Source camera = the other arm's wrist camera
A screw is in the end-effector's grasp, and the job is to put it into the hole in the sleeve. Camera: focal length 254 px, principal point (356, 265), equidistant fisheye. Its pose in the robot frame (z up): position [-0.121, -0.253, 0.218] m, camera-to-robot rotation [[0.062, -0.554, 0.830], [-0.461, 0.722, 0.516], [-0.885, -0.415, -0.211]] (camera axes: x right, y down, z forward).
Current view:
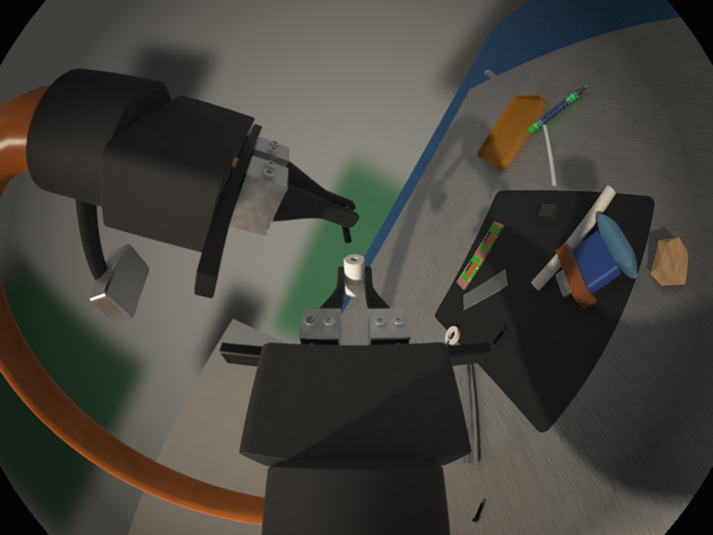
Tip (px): (348, 241)
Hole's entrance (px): (354, 259)
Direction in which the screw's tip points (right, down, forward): [0.17, 0.85, 0.51]
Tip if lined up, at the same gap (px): (353, 241)
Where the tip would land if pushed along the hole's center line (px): (349, 259)
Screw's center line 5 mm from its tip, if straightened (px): (348, 233)
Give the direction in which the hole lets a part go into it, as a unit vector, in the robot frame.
[0.00, 0.88, -0.48]
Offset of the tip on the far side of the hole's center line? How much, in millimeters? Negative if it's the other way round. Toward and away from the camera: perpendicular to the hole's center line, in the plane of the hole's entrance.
-0.6
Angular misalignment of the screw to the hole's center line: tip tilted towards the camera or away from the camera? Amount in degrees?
Hard to tell from this view: somewhere between 14.0° towards and 16.0° away. I'd look again from closer, or from another side.
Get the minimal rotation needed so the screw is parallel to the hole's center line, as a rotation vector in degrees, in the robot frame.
[9, -1, -2]
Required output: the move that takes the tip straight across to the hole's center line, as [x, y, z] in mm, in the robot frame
[0.8, -1.4, -2.5]
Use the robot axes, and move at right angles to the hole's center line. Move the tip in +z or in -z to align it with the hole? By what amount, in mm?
2.5 mm -z
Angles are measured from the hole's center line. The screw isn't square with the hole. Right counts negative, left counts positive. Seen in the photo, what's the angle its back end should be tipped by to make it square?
-8.6°
